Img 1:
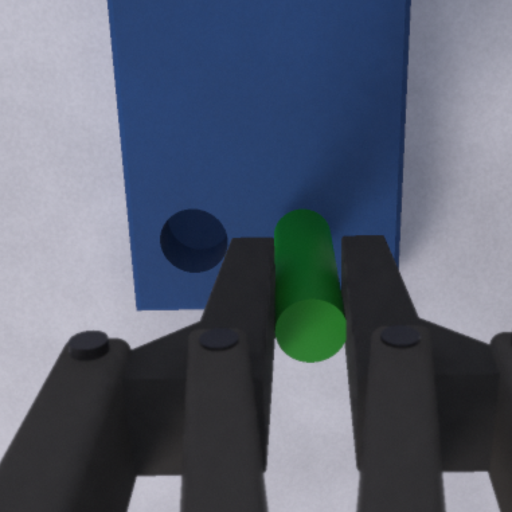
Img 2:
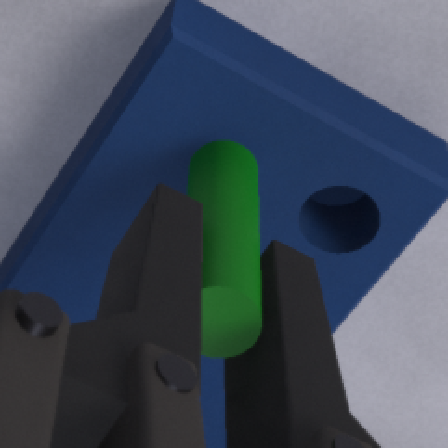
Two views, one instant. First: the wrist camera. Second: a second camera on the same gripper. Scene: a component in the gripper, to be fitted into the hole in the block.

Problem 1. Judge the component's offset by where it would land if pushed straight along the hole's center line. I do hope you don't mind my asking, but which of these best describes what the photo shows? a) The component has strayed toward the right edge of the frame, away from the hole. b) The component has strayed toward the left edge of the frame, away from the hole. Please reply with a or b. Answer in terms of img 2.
b

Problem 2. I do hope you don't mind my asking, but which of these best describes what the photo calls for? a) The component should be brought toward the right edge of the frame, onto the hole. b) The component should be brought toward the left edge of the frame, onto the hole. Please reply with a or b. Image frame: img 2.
a

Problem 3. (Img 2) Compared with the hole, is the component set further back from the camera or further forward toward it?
Further forward

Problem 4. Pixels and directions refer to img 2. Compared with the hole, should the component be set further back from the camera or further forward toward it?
Further back

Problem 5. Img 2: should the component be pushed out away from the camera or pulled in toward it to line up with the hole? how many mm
pushed out away from the camera, 10.0 mm

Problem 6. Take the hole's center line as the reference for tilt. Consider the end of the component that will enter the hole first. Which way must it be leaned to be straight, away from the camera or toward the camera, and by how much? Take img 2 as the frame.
Toward the camera, 3°

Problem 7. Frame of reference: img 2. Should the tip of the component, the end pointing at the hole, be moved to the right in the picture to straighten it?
Yes

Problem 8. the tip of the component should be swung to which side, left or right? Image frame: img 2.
right

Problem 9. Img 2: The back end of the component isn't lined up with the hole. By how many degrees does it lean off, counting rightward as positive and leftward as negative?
+2°
